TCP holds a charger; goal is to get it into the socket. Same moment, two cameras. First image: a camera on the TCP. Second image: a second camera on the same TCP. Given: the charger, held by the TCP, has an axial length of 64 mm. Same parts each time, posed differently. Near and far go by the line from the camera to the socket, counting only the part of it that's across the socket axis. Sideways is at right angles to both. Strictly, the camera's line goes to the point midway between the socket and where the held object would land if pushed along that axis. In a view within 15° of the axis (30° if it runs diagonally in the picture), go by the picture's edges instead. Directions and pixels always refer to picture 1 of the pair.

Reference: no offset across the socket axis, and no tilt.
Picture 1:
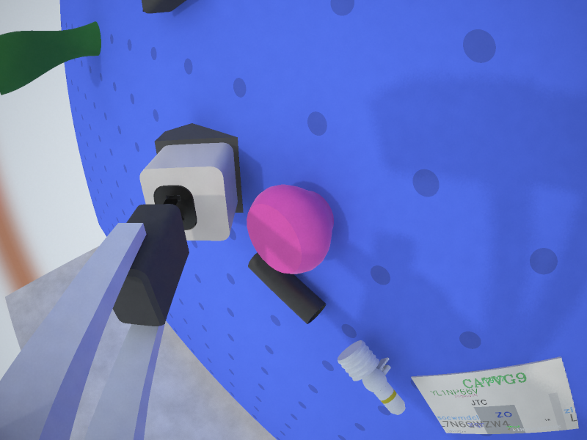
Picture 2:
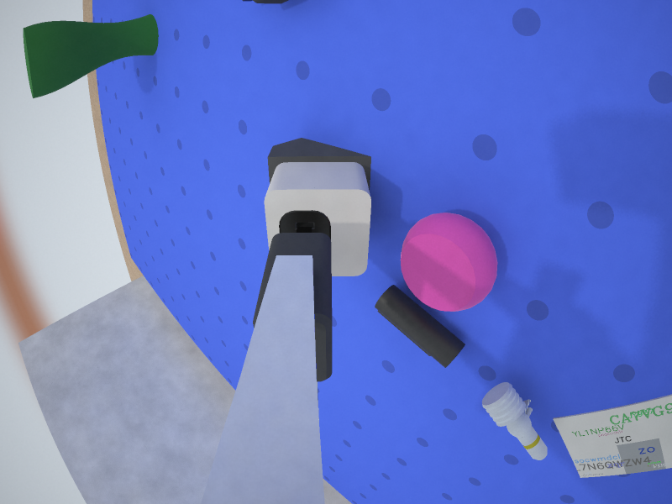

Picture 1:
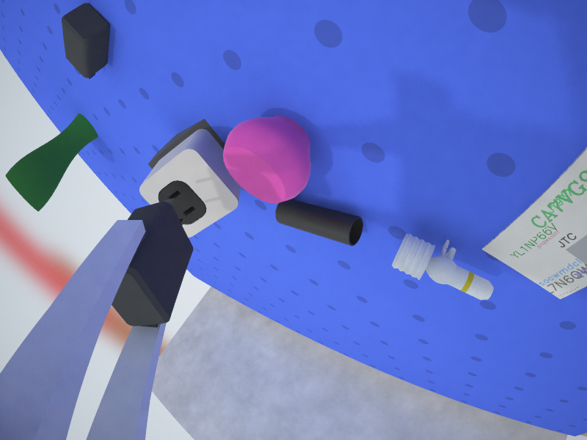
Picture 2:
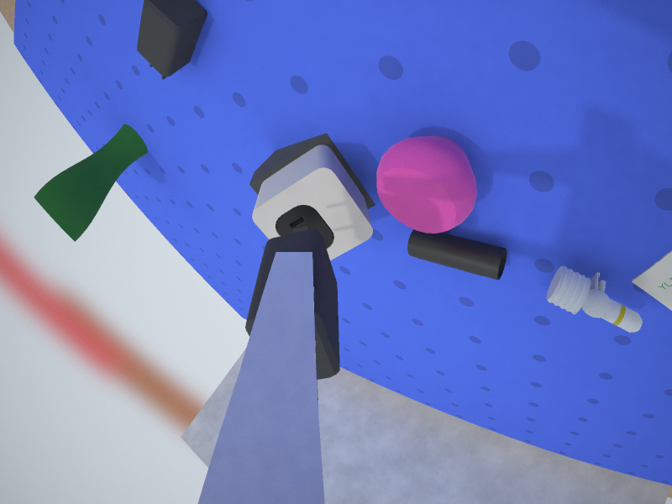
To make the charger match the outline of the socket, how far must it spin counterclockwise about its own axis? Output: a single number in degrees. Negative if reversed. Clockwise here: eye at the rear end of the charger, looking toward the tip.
19

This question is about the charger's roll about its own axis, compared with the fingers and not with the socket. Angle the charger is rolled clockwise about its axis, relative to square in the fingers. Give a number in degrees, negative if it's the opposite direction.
-14
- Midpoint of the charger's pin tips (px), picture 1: (174, 210)
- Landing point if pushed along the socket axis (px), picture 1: (181, 195)

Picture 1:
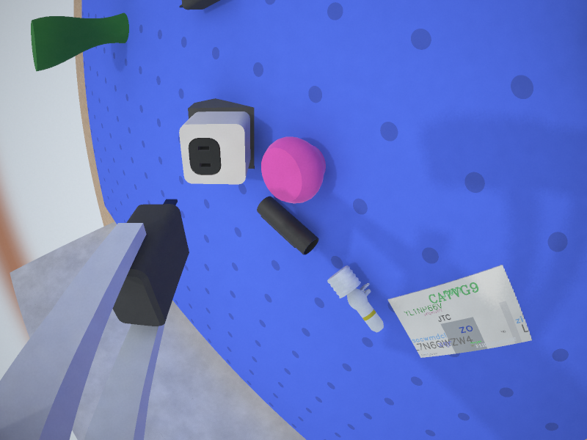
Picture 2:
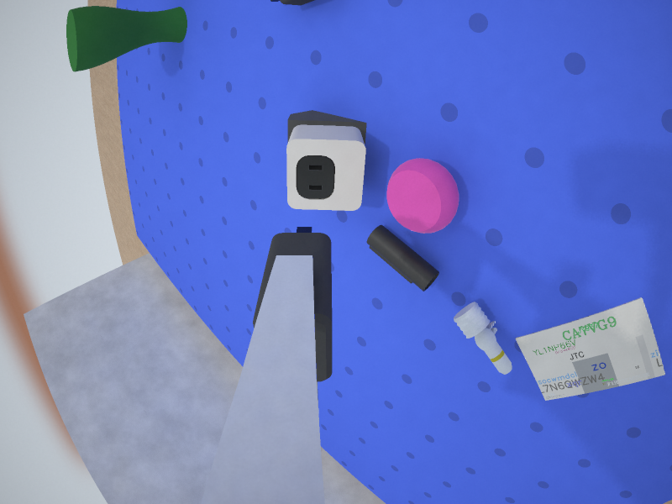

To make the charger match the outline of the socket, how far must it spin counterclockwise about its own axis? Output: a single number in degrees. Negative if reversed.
-2

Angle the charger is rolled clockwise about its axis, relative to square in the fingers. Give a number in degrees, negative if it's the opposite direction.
0

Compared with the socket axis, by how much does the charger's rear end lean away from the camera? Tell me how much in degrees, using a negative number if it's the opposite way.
0
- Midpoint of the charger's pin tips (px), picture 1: (174, 210)
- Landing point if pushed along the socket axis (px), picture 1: (201, 161)

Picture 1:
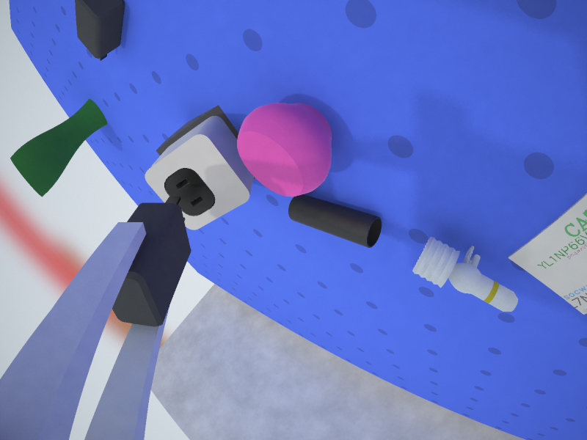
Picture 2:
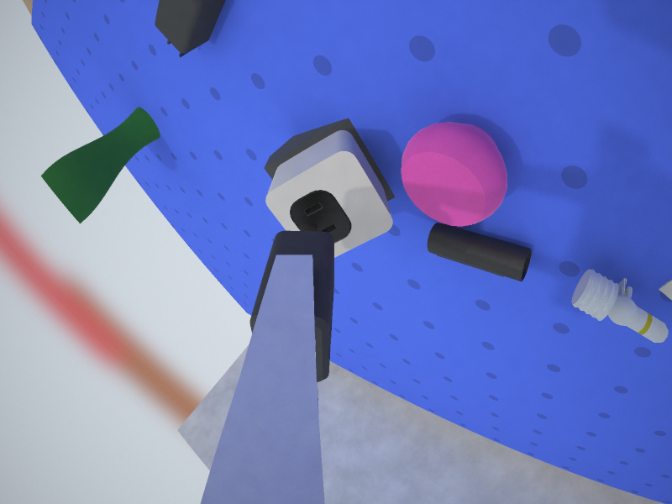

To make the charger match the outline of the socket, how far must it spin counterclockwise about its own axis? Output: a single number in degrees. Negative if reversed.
31

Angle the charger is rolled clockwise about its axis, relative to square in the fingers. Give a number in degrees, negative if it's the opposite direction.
0

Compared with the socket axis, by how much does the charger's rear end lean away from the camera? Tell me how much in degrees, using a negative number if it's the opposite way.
2
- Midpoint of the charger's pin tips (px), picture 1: (177, 207)
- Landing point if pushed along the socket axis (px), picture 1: (182, 198)

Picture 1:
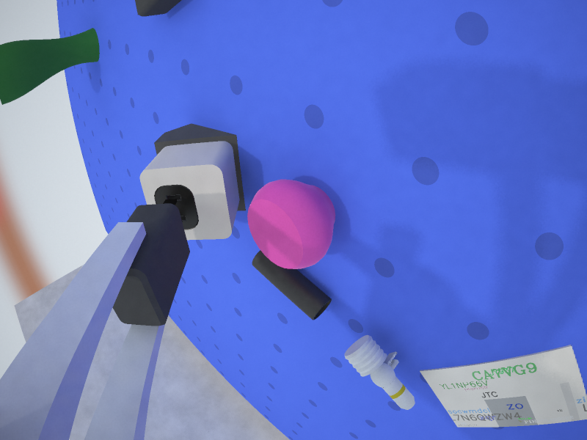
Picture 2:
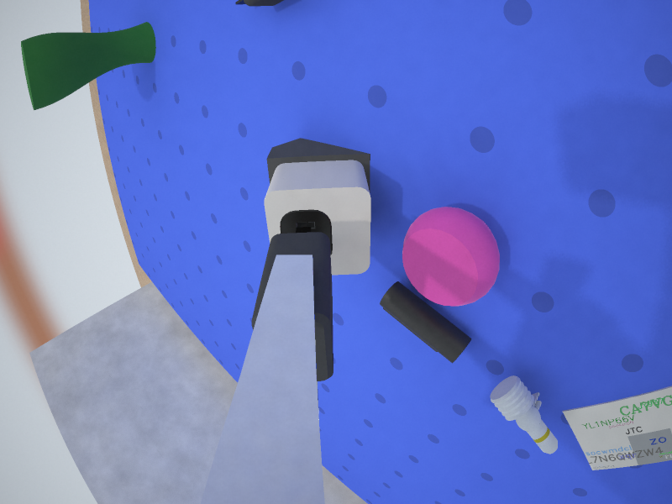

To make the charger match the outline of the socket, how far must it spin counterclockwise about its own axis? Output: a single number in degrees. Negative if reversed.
0

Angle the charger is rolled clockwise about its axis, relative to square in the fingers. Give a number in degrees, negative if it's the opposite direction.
-2

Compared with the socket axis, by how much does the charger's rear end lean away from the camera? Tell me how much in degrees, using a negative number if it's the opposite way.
0
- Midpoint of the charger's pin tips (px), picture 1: (174, 210)
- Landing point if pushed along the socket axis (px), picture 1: (175, 208)
